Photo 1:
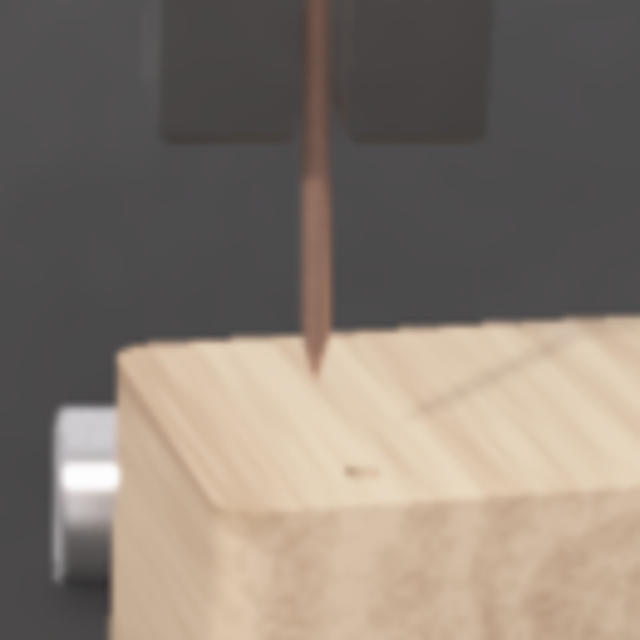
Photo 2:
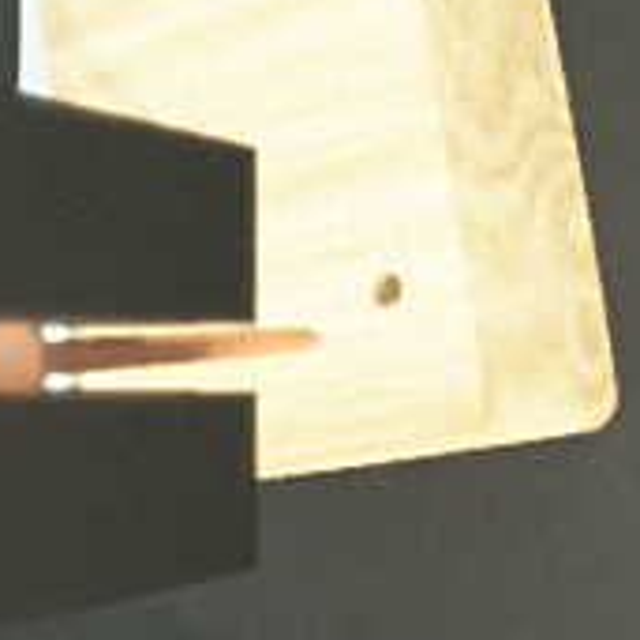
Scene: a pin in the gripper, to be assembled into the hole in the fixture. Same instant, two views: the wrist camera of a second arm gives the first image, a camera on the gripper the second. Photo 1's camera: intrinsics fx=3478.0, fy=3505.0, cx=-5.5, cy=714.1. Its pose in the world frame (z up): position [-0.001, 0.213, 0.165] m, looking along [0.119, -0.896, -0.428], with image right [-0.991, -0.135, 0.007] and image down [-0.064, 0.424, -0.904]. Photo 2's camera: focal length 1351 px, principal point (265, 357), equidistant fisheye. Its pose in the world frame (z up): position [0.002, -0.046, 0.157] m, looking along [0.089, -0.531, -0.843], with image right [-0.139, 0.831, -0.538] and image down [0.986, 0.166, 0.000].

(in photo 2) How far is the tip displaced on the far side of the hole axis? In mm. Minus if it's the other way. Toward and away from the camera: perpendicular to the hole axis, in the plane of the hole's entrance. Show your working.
Photo 2: tip at (323, 338), hole at (386, 289)
Photo 1: tip at (315, 378), hole at (362, 472)
Let g be the gap along the axis, d the offset away from photo 2's camera, and s the offset downward in photo 2
s ≈ 4.9 mm
In photo 2 it looks 5.3 mm out along the axis: 0.46 g + 0.89 d - 0.04 s = 5.3
In photo 1 it looks 8.8 mm out along the axis: 0.93 g + 0.36 d - 0.03 s = 8.8
Solving: g = 9.0 mm, d = 1.5 mm
So: +1.5

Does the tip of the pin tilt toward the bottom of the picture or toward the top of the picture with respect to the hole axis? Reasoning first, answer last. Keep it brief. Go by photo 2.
Tip at (323, 338)
30 mm back along its center line: (122, 352)
If it were straight, that would be at (117, 333)
The difference has a component of 18.8 px toward the bottom of the picture
At about 13.76 px/mm, that's 18.8 / 13.76 = 1.4 mm
Its rear end leans asin(1.4 / 30) = 3° that way, so its tip points toward the top of the picture
So: Up
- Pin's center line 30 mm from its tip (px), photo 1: (315, 74)
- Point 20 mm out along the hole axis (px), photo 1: (373, 274)
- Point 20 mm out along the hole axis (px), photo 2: (276, 278)
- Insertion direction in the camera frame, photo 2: [0.54, 0.00, 0.84]
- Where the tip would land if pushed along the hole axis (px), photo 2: (369, 339)
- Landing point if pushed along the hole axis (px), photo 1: (311, 465)
